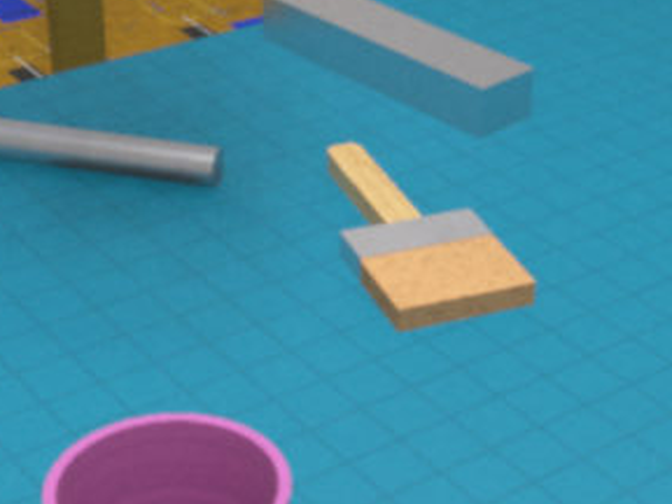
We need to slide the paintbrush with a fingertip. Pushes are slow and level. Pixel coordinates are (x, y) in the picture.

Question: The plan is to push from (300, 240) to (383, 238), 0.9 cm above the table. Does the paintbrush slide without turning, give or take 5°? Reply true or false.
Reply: true
